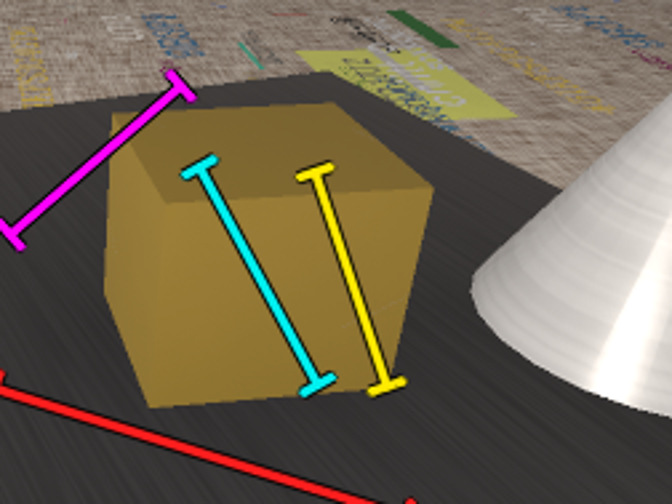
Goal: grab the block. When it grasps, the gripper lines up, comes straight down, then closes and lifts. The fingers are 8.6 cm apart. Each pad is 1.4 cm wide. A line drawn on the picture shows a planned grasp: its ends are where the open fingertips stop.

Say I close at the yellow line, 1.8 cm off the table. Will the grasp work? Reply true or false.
true
